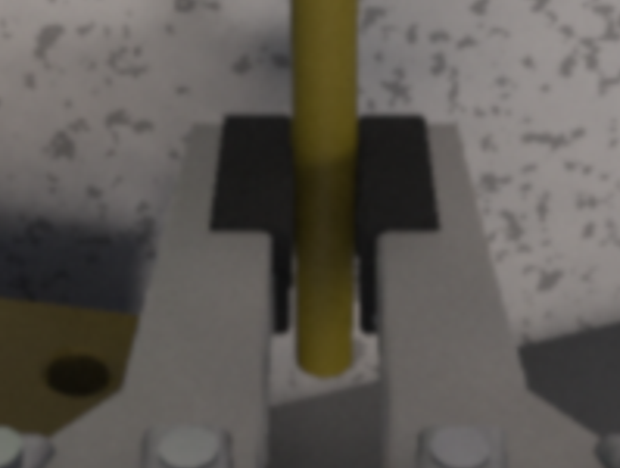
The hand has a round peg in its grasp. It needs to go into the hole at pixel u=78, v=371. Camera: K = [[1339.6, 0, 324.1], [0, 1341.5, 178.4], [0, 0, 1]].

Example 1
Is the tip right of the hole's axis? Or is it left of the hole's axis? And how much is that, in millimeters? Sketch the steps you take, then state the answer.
Tip at x=324, y=363, hole at x=78, y=371
Gap along the axis ≈ 2.9 mm
Pushed straight in, it lands at x=320, y=381
Its miss has a component of 241.3 px right
Scale that way ≈ 8.36 px/mm
Offset = 241.3 / 8.36 = 28.9 mm
Answer: right, 28.9 mm
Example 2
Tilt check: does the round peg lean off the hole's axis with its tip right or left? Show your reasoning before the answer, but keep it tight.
Tip at x=324, y=363
30 mm back along its center line: x=324, y=149
If it were straight, that would be at x=368, y=157
The difference has a component of 43.7 px left
At about 9.19 px/mm, that's 43.7 / 9.19 = 4.8 mm
Its back end leans asin(4.8 / 30) = 9° that way, so its tip points right
Answer: right
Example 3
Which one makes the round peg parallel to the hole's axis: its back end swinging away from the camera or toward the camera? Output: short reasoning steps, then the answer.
If it were straight, the round peg would be seen about 49° from end-on
It's seen about 50° from end-on
Its back end leans 50 - 49 = 1° away from the camera, so its tip points toward the camera
Answer: toward
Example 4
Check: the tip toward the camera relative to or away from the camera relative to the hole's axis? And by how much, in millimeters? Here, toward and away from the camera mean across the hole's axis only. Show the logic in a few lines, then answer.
Tip at x=324, y=363, hole at x=78, y=371
Gap along the axis ≈ 2.9 mm
Pushed straight in, it lands at x=320, y=381
Its miss has a component of 22.0 px away from the camera
Scale that way ≈ 5.75 px/mm
Offset = 22.0 / 5.75 = 3.8 mm
Answer: away, 3.8 mm
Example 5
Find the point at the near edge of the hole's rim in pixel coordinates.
x=72, y=393
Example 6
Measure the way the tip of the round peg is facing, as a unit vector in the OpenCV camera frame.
[0.00, 0.85, 0.53]
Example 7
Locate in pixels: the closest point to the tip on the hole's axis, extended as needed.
x=79, y=352
